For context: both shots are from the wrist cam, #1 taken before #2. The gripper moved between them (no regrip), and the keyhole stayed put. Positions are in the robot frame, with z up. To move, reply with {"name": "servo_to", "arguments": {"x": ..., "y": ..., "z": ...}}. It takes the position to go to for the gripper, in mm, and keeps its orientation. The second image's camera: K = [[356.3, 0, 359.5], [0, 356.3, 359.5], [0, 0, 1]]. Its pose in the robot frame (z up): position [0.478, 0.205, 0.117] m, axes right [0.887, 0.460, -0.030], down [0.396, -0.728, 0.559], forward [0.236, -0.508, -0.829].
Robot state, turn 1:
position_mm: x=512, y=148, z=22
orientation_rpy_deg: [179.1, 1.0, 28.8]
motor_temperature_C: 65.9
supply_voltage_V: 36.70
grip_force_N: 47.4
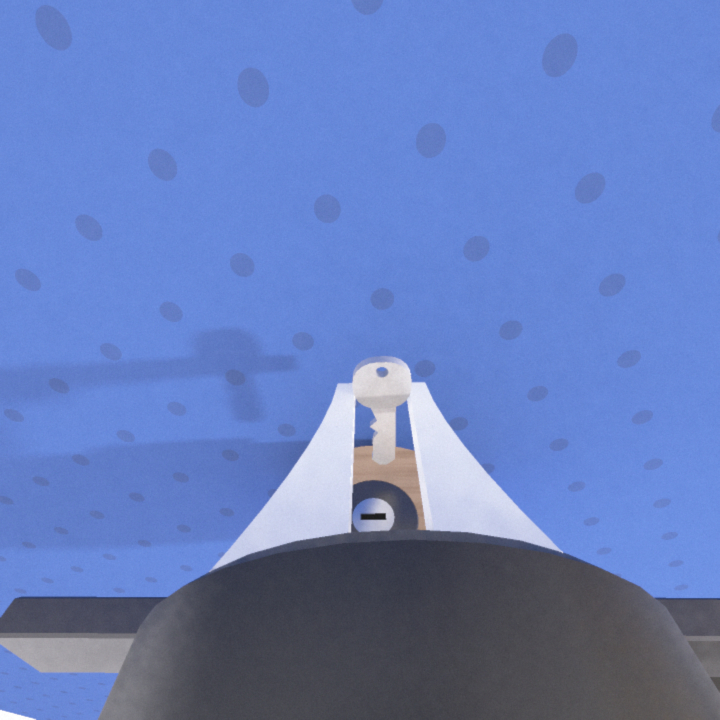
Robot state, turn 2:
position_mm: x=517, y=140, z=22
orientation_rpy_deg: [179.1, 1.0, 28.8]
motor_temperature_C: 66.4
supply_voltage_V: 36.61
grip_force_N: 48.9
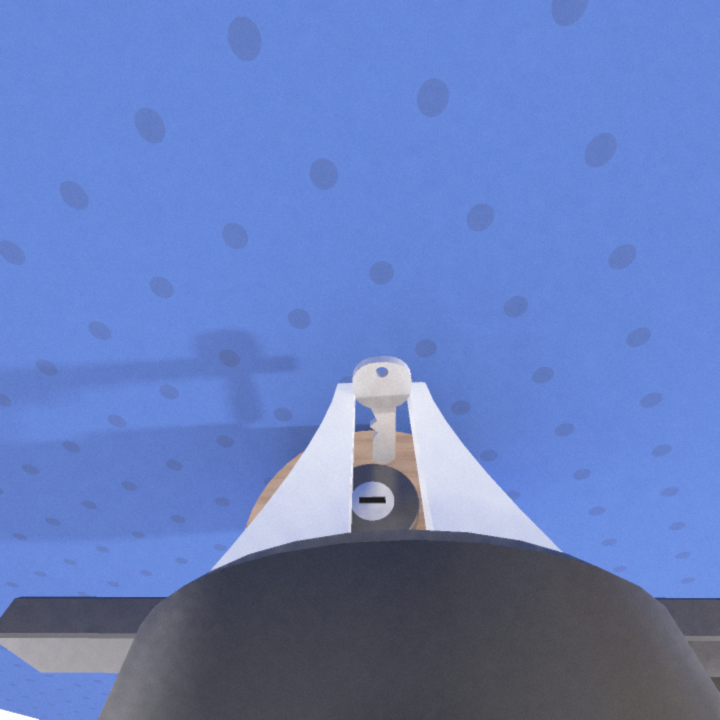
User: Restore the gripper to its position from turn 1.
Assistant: {"name": "servo_to", "arguments": {"x": 512, "y": 148, "z": 22}}
